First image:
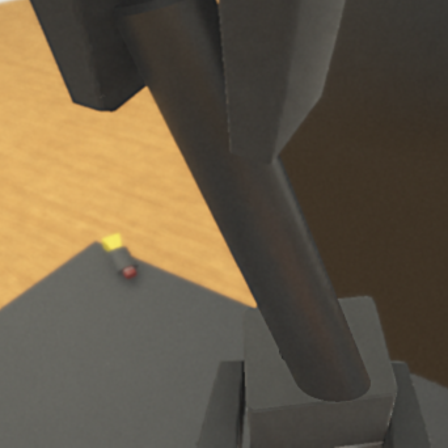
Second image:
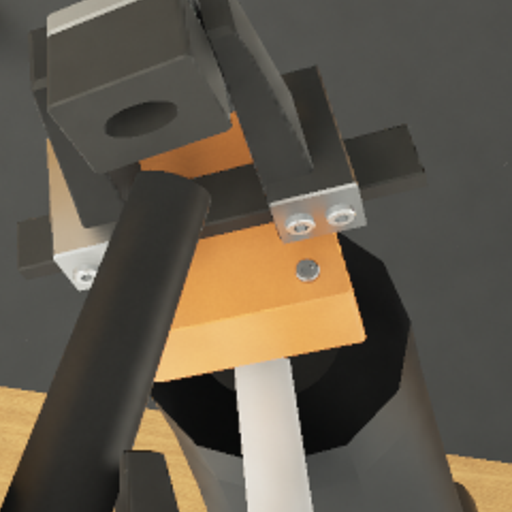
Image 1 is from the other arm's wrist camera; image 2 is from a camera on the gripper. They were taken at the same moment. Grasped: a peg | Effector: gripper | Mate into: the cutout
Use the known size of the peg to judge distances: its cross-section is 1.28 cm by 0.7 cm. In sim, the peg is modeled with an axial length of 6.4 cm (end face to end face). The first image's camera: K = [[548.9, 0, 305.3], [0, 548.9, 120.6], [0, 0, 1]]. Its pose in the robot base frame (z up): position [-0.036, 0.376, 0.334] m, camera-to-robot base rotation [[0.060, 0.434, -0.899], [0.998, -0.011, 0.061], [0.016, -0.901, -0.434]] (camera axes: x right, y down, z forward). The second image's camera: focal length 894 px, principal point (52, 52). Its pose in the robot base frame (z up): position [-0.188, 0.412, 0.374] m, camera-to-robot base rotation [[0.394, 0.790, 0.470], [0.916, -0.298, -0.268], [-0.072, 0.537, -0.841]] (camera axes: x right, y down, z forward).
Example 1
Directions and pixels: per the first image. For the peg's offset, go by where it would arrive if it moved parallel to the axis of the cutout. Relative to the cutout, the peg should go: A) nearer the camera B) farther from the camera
B
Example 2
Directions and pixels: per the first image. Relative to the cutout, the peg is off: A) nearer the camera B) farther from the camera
A
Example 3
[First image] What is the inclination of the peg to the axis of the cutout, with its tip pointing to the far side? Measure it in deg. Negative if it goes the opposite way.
-6.7
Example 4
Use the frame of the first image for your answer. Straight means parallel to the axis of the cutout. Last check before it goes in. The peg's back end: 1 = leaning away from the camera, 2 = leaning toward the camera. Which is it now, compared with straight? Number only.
1
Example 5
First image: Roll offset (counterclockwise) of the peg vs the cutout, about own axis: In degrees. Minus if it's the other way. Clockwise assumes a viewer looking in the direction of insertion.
-29.5
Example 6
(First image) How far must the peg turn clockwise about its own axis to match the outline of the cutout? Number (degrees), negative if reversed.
-29.5
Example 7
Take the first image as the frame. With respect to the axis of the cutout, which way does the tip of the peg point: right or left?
right
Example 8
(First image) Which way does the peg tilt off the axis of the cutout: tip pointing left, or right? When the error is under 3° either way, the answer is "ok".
right
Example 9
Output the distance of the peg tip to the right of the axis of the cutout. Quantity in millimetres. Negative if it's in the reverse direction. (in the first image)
3.3
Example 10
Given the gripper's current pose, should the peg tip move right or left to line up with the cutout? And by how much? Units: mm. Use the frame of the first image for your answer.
left, 3.3 mm
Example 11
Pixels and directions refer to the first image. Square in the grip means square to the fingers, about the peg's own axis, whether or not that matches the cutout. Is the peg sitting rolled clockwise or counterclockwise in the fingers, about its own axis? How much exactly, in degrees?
counterclockwise, 1.4°
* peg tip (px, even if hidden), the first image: (333, 382)
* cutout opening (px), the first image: (315, 347)
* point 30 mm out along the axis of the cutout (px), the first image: (323, 233)
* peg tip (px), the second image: (174, 184)
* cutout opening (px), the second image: (140, 119)
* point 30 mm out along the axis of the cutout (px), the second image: (157, 279)
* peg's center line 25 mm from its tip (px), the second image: (128, 310)
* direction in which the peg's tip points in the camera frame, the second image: [0.36, -0.62, 0.70]
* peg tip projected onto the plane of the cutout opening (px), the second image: (170, 153)
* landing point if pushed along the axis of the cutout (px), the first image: (330, 404)
